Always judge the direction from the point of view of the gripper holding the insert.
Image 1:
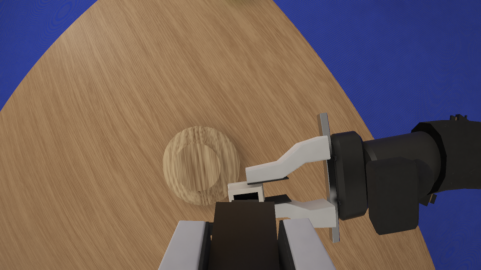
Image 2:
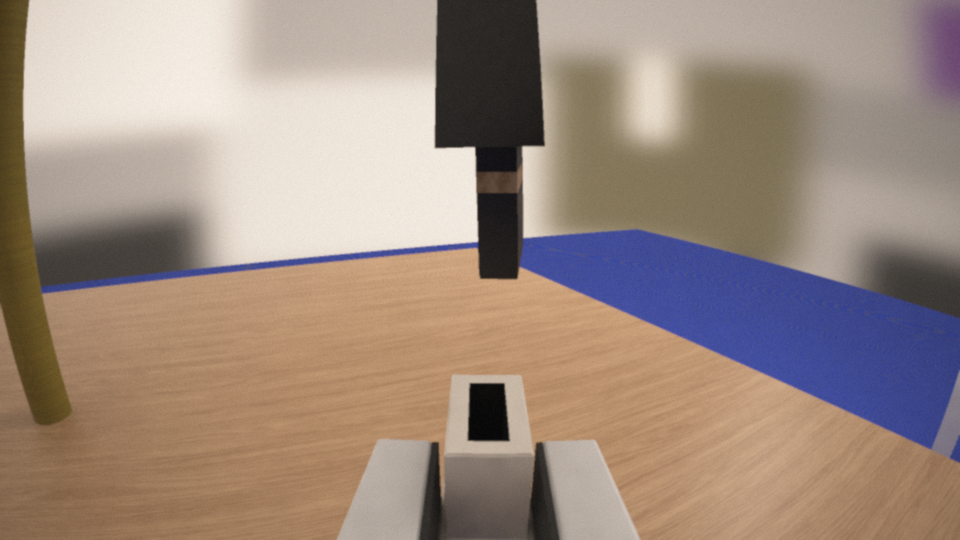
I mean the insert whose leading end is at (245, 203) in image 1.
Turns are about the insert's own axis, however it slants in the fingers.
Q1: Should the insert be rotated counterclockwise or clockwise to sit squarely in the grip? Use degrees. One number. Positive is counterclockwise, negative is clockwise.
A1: +0.4

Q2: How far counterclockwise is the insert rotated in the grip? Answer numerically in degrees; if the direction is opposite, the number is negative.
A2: -0.4
